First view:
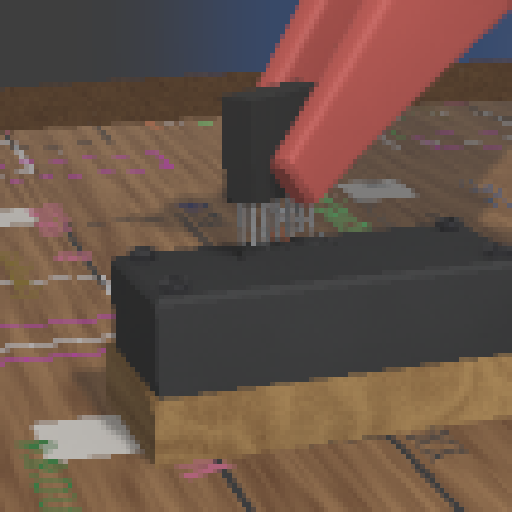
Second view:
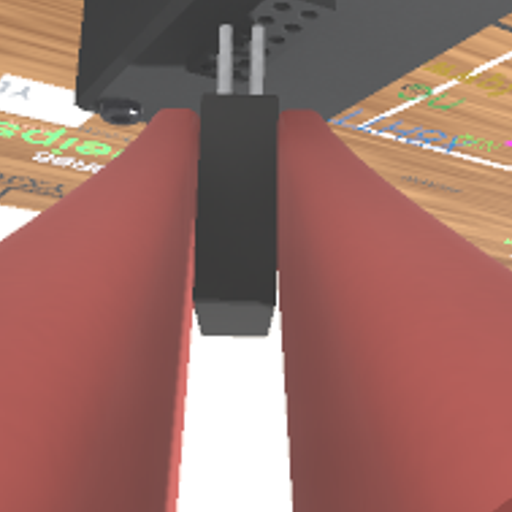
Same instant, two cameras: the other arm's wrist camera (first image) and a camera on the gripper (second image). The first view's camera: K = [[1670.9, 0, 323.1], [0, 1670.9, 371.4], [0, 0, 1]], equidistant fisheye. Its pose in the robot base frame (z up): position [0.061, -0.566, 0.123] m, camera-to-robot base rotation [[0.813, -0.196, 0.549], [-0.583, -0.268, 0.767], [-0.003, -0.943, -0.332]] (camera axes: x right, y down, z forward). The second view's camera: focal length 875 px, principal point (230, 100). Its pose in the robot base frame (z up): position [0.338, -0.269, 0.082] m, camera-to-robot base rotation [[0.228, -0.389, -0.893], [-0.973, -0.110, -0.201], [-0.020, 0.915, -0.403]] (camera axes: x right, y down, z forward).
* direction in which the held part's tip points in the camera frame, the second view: [0.03, -0.92, 0.39]
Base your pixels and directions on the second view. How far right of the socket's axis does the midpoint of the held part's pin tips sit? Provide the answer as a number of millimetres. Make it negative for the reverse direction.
-1.7
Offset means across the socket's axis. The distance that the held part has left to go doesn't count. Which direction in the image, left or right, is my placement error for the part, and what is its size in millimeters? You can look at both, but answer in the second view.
Left, 1.7 mm
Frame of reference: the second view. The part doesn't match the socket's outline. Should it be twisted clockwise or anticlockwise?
clockwise
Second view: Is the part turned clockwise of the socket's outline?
No.
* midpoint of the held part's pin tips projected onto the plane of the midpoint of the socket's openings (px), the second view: (241, 49)
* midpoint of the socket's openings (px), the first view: (288, 243)
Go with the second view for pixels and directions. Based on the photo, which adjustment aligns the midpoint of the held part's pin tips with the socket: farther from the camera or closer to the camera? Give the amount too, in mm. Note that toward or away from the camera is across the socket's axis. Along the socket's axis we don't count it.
closer, 1.5 mm
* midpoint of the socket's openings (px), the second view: (255, 43)
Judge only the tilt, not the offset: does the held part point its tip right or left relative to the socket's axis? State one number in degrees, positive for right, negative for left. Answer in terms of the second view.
+0.6
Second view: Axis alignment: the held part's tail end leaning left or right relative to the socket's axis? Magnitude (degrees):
left, 0.6°
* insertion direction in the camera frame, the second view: [0.02, -0.91, 0.40]
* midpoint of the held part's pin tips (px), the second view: (241, 62)
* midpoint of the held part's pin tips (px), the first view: (277, 235)
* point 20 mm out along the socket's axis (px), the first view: (287, 148)
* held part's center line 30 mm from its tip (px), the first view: (273, 91)
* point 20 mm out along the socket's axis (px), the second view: (254, 206)
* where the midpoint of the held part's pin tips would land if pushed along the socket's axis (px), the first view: (277, 243)
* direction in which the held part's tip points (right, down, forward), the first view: [0.02, 0.94, 0.33]
